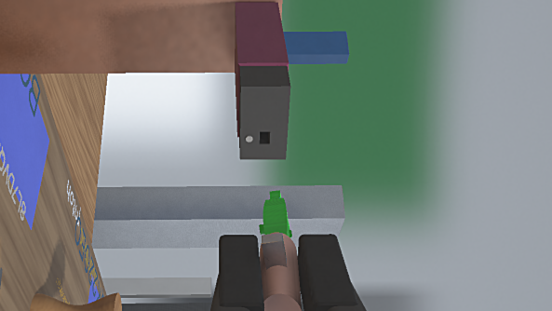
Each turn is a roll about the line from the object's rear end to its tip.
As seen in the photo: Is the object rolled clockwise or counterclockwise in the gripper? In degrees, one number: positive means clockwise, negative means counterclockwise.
-10

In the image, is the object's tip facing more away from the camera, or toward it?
Away

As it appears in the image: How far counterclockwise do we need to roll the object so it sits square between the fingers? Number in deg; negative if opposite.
-10

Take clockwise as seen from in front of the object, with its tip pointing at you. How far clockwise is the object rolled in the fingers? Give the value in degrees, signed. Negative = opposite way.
10
